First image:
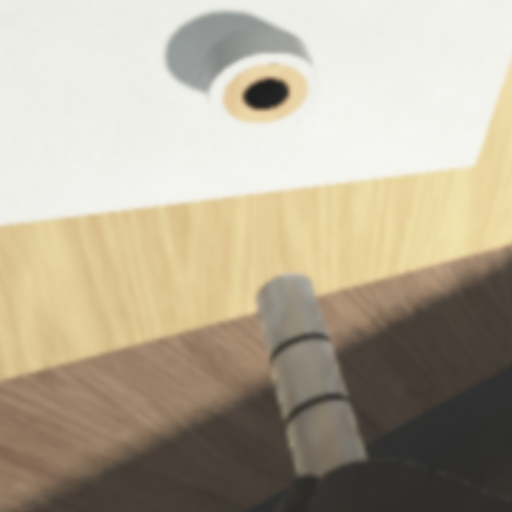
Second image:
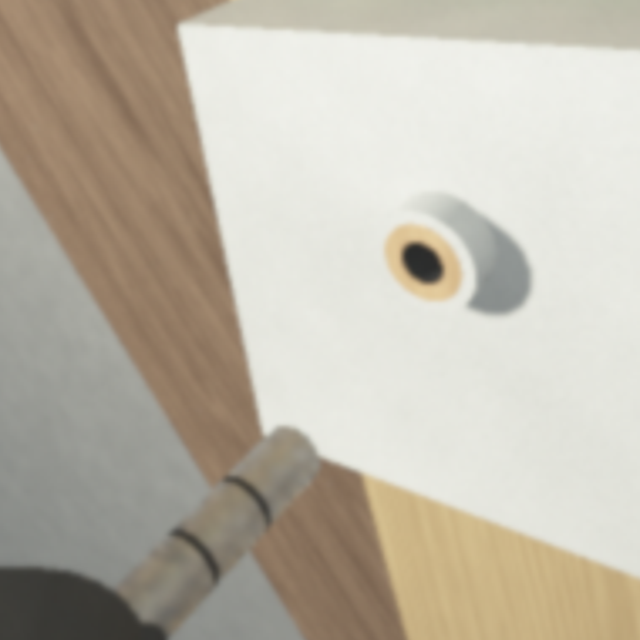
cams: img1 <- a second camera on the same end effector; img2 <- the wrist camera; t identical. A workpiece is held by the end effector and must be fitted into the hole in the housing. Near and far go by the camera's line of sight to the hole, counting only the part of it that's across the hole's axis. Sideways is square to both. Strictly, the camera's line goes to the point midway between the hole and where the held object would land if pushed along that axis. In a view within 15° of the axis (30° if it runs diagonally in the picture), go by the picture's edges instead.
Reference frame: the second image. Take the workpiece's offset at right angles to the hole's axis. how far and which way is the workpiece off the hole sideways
5 mm right
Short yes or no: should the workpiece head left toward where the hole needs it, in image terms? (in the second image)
Yes
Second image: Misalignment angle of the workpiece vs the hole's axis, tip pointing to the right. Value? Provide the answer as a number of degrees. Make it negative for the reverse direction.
0
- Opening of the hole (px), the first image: [266, 94]
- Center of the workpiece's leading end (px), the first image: [282, 285]
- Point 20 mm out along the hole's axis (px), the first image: [298, 193]
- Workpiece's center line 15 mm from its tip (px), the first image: [313, 398]
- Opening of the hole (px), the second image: [422, 263]
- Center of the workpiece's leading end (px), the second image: [300, 445]
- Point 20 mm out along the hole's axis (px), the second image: [338, 345]
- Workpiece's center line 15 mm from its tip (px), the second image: [205, 546]
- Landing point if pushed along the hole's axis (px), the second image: [458, 278]
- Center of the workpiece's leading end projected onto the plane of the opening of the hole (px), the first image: [227, 90]
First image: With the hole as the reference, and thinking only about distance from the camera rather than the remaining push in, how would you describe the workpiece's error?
Closer to the camera than the target
